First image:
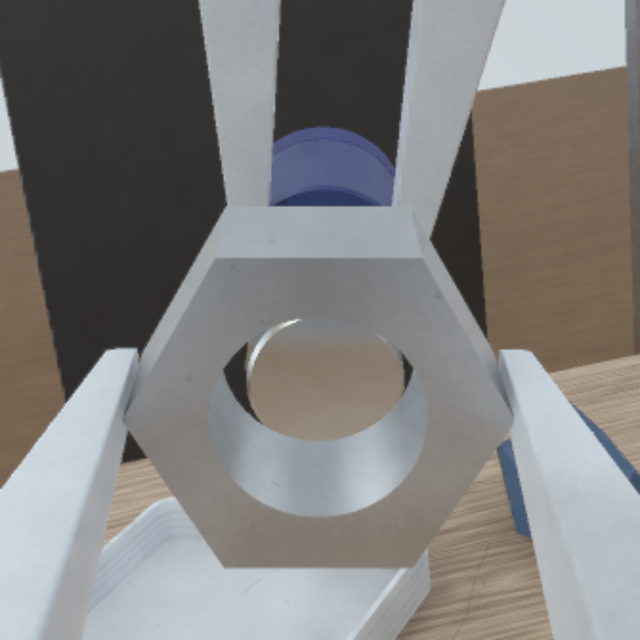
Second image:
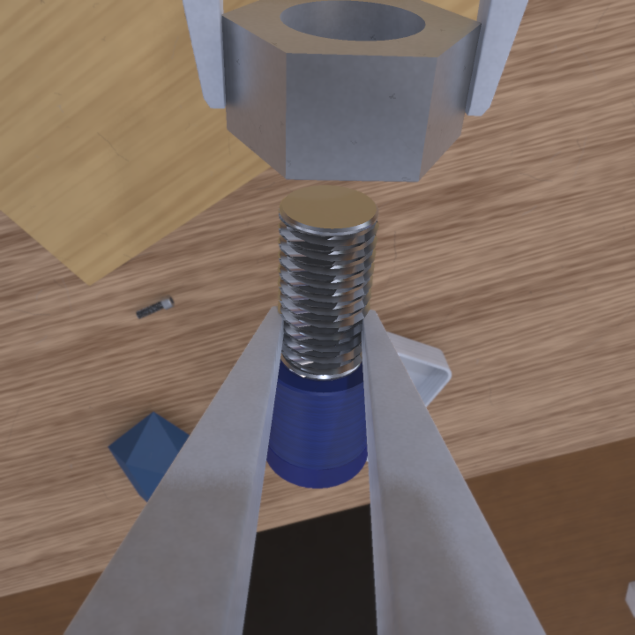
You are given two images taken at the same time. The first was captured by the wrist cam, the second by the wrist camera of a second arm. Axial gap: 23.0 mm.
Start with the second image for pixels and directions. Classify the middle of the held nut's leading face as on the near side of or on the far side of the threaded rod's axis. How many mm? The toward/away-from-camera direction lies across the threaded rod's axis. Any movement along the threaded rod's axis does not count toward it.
15.5 mm to the near side
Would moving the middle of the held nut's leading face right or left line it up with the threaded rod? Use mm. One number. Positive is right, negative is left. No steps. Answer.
-2.3
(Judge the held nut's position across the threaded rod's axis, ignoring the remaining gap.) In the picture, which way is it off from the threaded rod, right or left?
right
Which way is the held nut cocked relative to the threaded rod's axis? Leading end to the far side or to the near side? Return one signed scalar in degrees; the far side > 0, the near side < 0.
3
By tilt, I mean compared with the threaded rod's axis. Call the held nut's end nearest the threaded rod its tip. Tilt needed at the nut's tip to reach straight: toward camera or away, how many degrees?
Toward, 3°
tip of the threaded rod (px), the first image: [324, 384]
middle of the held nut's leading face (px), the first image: [318, 352]
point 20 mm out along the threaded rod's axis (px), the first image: [325, 450]
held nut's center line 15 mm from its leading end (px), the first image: [318, 401]
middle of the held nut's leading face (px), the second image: [344, 133]
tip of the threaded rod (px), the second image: [329, 205]
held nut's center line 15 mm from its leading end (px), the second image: [350, 51]
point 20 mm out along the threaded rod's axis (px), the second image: [334, 120]
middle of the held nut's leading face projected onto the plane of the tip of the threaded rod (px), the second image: [337, 239]
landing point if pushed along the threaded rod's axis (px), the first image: [318, 285]
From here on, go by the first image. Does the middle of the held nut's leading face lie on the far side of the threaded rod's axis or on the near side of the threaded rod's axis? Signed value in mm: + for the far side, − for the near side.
-15.6
